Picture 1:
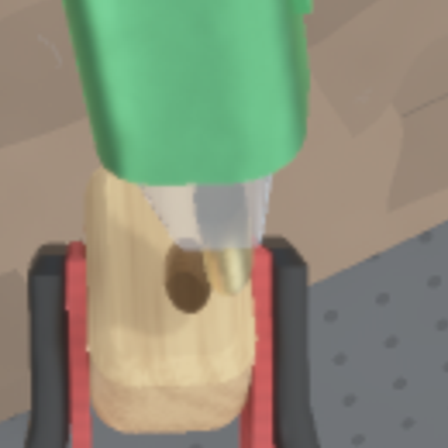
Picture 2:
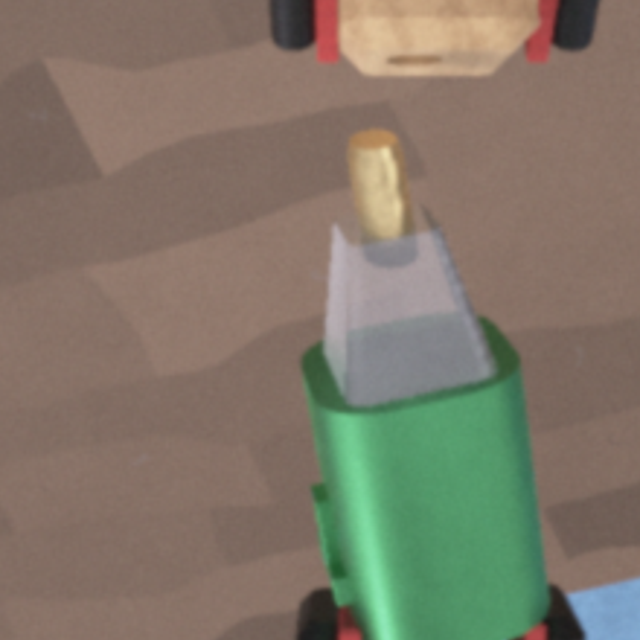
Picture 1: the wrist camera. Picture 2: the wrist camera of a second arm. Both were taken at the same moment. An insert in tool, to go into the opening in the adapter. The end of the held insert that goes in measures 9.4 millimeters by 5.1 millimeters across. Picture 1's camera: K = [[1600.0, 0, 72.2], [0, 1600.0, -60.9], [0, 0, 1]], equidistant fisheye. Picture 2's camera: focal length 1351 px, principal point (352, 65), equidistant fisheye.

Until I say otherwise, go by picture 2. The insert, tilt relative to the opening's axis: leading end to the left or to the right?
left
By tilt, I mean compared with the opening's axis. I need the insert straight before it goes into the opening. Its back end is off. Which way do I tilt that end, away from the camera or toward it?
Toward the camera.
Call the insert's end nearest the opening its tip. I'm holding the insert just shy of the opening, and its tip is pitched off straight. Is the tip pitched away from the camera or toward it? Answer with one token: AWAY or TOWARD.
TOWARD
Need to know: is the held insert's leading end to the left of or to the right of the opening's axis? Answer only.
left
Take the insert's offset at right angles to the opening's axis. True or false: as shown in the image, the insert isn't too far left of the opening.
False
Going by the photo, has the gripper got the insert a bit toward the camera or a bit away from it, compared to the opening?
A bit toward the camera, 3.8 mm.
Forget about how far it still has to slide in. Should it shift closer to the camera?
No
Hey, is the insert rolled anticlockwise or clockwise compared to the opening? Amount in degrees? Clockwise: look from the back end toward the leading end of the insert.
clockwise, 9°
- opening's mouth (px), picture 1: (187, 275)
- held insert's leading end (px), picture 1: (231, 269)
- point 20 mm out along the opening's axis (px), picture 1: (196, 182)
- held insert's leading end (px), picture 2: (372, 139)
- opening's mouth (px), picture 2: (413, 60)
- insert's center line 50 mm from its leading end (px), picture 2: (443, 589)
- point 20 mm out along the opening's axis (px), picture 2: (414, 267)
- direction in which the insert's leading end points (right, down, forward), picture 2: [-0.15, -0.97, -0.18]
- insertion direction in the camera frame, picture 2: [0.00, -0.99, 0.11]
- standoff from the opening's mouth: 7.9 mm
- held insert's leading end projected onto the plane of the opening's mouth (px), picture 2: (372, 56)
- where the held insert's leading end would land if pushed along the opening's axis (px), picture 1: (226, 303)
